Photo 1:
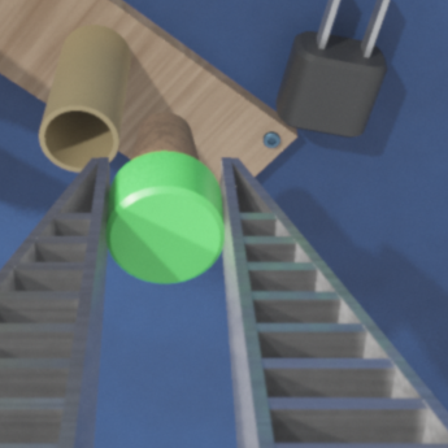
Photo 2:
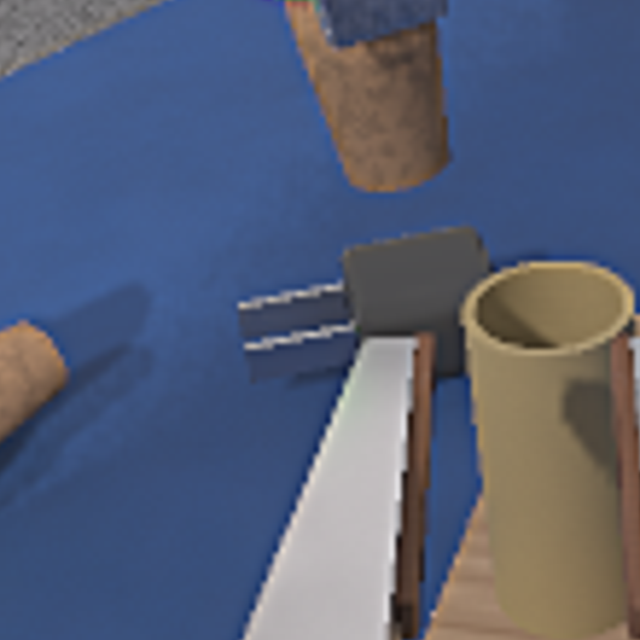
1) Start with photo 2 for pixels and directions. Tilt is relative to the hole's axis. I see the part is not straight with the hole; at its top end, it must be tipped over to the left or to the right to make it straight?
It must be tipped to the right.
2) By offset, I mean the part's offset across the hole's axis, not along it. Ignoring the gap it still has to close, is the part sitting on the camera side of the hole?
No
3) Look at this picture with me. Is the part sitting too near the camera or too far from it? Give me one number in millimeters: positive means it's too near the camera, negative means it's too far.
-17.5 mm
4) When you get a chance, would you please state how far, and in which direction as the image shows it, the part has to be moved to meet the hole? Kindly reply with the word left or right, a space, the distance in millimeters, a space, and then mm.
right 15.7 mm
